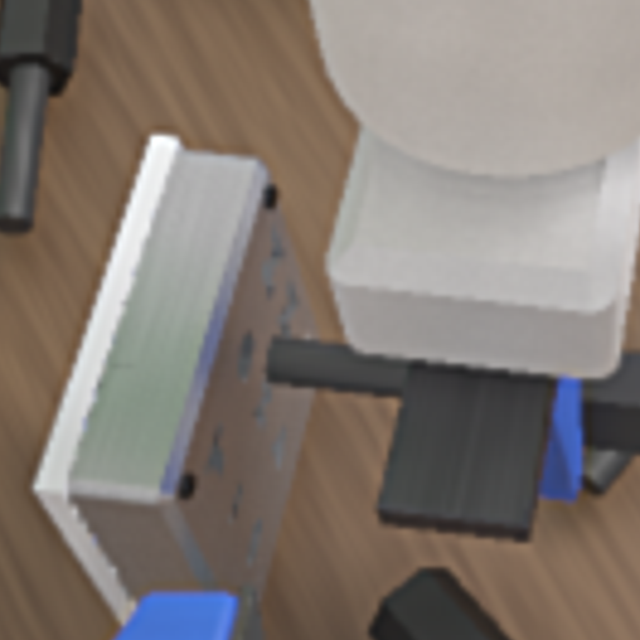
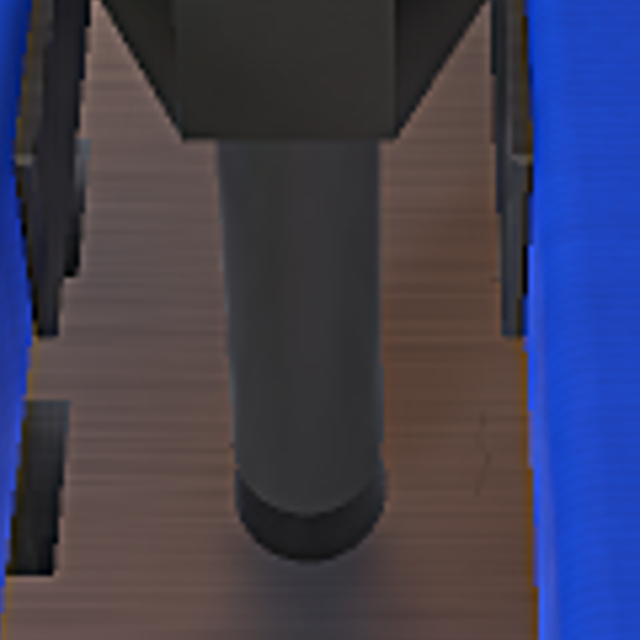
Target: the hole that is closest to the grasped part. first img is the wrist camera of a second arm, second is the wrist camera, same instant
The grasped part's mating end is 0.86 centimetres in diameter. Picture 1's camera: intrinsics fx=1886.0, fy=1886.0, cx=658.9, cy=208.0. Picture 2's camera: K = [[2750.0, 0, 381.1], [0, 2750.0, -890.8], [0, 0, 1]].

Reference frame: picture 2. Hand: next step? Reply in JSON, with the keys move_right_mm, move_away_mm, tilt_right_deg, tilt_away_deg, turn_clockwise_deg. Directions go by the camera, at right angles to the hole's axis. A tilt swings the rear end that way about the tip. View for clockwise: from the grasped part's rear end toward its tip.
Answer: {"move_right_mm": 0.1, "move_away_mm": 0.0, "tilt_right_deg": 0, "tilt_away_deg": 0, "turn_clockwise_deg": 0}
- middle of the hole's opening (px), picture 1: [245, 356]
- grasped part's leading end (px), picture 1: [272, 359]
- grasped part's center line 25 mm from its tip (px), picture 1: [412, 376]
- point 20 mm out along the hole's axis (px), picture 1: [357, 369]
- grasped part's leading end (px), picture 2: [307, 440]
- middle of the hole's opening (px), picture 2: [310, 485]
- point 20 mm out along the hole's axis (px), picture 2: [304, 288]
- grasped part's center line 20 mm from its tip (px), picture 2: [301, 236]
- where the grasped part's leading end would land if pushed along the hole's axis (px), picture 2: [309, 484]
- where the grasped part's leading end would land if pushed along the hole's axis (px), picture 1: [246, 356]
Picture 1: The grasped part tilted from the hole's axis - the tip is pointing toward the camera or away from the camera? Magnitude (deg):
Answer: 0°
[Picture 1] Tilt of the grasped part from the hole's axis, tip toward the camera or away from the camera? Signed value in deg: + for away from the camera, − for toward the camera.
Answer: 0
